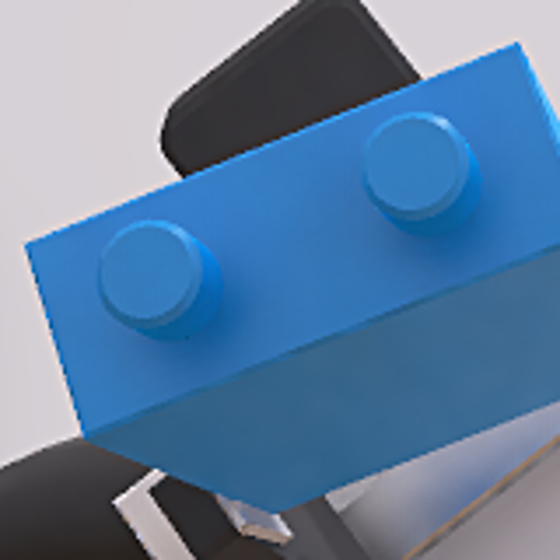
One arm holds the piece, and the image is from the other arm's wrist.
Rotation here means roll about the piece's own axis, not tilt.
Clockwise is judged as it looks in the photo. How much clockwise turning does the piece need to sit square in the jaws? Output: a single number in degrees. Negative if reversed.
-17
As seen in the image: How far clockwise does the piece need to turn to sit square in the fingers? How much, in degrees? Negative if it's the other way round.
-17
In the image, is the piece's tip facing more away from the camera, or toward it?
toward
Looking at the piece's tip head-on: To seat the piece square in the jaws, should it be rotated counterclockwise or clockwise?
counterclockwise
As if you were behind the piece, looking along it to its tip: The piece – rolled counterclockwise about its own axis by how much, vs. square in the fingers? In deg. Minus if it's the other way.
17
